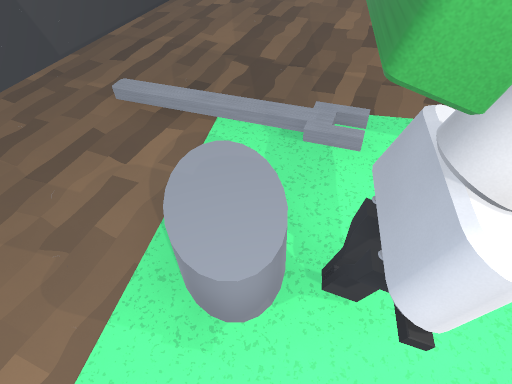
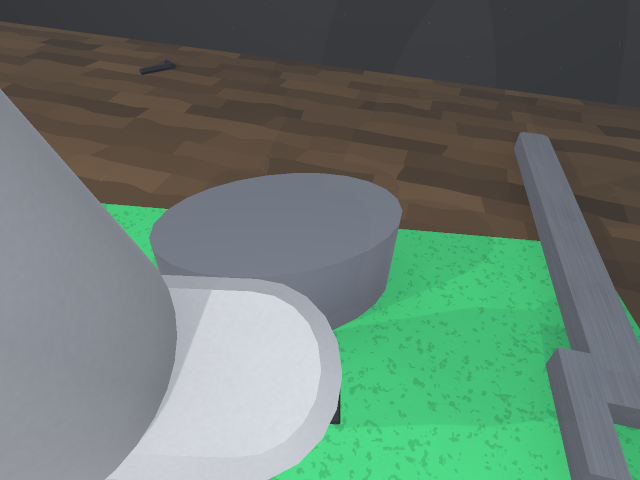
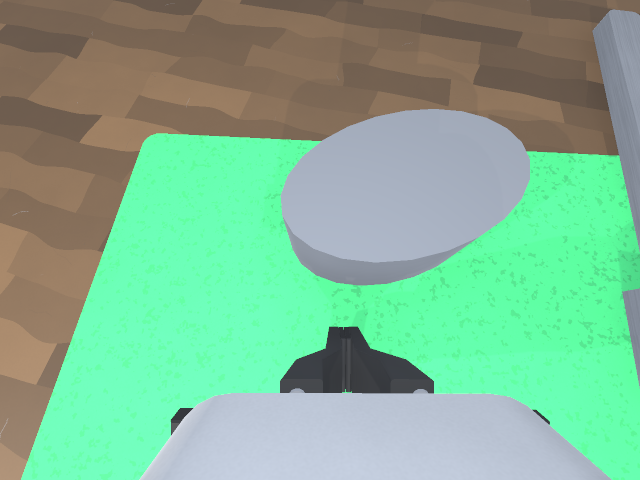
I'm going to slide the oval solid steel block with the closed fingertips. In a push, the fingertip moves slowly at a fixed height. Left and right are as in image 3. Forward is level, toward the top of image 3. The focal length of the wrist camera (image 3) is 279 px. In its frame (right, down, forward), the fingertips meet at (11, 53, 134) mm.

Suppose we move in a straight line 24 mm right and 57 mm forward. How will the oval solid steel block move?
It slides along with almost no turn.
